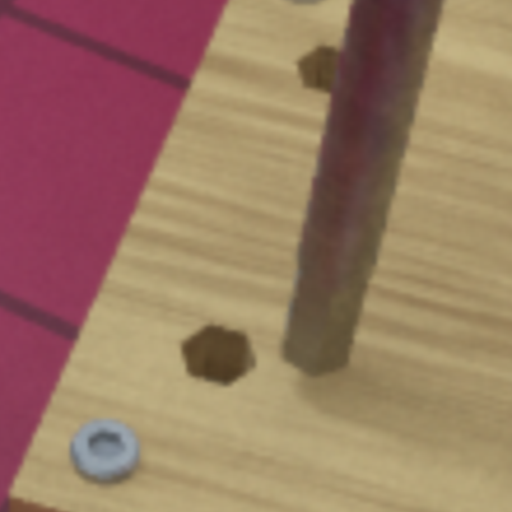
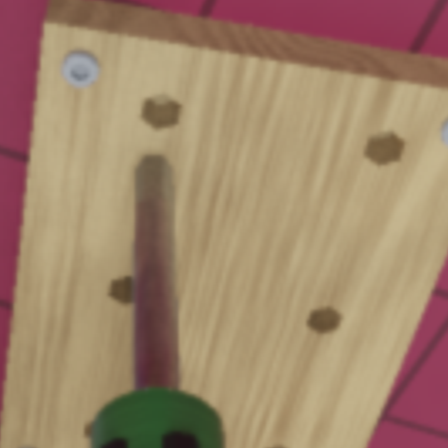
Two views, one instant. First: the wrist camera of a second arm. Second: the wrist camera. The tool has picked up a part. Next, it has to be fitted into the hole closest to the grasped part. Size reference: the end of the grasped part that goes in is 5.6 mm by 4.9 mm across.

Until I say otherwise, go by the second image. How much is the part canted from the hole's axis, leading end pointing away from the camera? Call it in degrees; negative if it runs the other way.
-2
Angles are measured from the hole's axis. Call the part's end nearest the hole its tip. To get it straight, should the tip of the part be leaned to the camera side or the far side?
Lean it 2° to the far side.
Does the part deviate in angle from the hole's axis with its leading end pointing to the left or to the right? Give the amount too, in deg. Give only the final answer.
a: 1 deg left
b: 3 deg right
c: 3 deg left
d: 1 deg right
c
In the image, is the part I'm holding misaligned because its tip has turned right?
No
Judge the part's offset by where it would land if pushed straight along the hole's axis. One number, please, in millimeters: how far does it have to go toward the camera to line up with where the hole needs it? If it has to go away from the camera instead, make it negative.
+7.1 mm
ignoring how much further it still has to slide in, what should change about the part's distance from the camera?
make it closer
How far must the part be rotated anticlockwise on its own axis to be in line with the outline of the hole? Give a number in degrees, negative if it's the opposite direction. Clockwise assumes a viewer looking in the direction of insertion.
18
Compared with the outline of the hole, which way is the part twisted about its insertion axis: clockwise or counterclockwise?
It's twisted clockwise.
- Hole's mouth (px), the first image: (218, 354)
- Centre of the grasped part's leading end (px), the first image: (314, 351)
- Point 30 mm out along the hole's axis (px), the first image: (248, 76)
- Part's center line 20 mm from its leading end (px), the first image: (359, 163)
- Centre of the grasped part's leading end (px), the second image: (153, 168)
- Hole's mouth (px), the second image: (160, 112)
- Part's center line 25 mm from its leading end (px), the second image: (155, 286)
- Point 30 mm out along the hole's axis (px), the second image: (151, 244)
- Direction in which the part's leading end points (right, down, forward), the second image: [0.00, -0.76, 0.65]
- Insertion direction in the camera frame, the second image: [0.05, -0.73, 0.68]
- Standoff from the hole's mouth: 3.2 mm
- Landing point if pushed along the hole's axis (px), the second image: (154, 155)
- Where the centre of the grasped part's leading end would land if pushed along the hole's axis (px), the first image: (309, 377)
